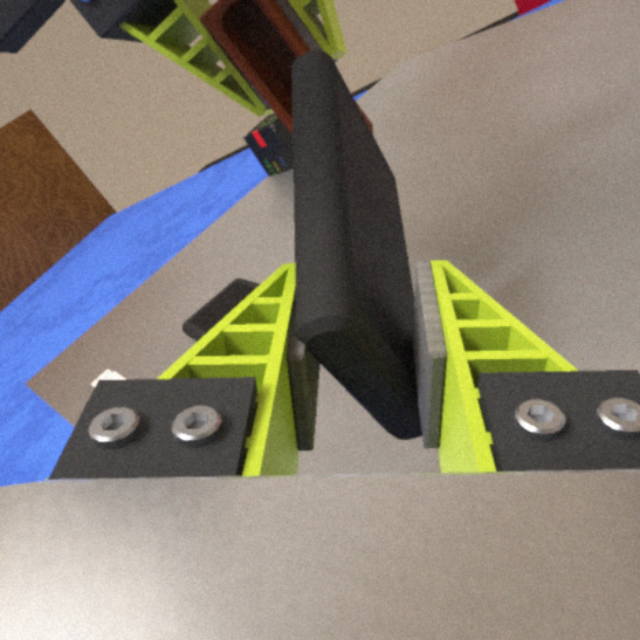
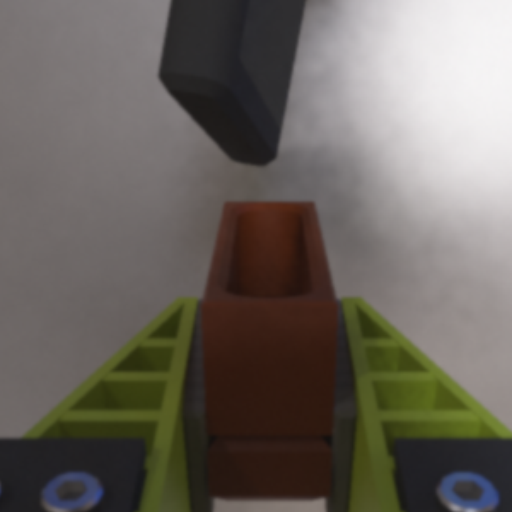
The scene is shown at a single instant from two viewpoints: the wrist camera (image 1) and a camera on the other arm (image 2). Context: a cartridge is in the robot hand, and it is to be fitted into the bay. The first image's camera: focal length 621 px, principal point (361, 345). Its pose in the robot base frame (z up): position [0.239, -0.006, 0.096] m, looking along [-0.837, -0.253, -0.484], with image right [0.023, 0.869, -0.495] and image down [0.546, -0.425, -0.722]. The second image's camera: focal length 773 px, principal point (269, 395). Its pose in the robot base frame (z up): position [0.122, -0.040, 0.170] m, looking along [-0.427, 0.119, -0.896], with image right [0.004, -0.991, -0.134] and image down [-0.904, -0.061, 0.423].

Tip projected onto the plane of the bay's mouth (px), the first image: (348, 116)
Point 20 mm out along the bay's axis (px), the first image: (281, 103)
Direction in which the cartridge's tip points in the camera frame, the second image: [-0.19, 0.98, 0.10]
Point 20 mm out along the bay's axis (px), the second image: (269, 56)
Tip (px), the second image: (224, 134)
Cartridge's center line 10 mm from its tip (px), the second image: (238, 53)
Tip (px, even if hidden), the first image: (348, 127)
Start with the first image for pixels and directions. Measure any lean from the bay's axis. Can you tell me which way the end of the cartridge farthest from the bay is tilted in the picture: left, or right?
Right
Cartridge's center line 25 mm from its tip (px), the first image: (356, 213)
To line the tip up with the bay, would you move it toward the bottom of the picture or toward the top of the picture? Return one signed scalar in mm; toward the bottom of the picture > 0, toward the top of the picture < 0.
-6.3
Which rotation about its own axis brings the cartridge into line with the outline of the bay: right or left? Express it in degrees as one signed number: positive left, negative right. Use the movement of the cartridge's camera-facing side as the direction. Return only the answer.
12.0
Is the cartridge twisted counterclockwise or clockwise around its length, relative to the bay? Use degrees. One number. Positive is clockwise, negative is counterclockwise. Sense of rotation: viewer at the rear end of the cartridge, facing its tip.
12.0
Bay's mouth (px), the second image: (269, 241)
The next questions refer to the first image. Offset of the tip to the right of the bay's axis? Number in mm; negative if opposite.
12.0
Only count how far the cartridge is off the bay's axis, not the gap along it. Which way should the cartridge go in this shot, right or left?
It should go left.
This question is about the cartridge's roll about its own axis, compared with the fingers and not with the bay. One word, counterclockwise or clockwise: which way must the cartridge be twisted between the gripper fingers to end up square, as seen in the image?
clockwise
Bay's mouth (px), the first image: (291, 85)
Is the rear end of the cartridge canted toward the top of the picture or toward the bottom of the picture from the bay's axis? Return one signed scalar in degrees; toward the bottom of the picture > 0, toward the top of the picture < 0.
23.5
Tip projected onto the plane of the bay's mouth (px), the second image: (226, 215)
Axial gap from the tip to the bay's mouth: 10.2 mm
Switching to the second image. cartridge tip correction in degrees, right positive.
11.5
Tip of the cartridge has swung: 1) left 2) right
1
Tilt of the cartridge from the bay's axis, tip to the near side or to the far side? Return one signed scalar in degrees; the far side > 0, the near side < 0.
-21.1
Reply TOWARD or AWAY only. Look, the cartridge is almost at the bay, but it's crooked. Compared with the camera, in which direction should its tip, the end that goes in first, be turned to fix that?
AWAY
